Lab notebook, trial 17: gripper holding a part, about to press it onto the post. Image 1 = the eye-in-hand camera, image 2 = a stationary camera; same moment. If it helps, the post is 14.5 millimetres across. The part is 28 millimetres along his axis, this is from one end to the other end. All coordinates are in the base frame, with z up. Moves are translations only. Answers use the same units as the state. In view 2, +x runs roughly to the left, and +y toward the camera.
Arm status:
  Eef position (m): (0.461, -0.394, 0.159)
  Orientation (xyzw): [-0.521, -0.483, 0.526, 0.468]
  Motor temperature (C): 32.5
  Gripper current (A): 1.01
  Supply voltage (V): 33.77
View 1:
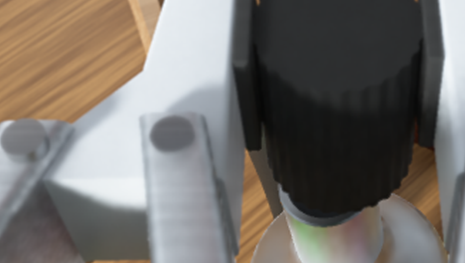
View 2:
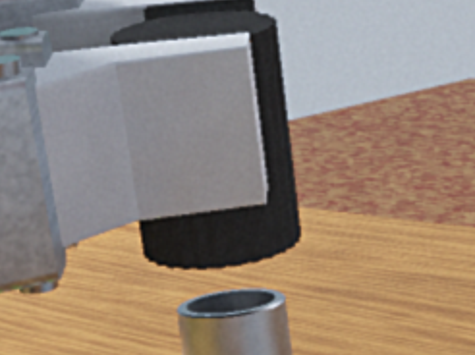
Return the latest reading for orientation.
[-0.521, -0.483, 0.526, 0.468]
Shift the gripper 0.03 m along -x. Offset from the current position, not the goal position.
(-0.030, 0.000, 0.000)
